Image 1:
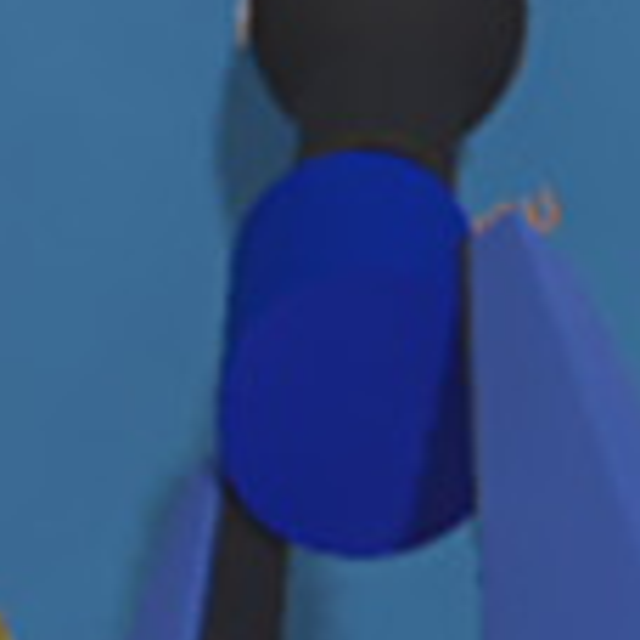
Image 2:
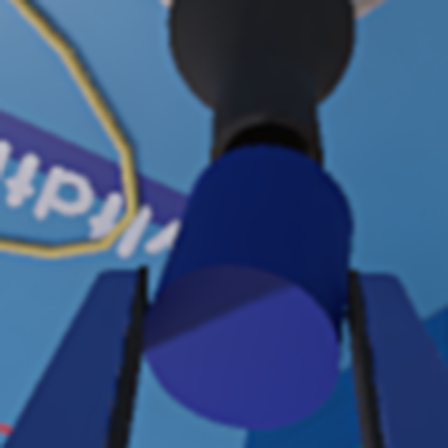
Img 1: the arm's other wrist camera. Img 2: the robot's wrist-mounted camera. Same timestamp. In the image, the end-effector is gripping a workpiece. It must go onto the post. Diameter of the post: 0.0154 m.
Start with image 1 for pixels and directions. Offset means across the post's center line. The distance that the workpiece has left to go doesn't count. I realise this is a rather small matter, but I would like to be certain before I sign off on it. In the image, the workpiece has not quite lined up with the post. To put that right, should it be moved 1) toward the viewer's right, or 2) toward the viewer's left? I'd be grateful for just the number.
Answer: 1

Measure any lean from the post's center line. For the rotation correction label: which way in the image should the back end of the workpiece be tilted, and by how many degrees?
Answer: Left, 5°

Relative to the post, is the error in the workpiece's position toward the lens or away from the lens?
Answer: Toward the lens

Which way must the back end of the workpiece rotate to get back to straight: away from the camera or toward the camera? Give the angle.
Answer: Away from the camera, 8°

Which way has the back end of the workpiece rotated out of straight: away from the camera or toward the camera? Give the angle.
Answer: Toward the camera, 8°

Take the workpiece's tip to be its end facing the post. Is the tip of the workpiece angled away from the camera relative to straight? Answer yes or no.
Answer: yes
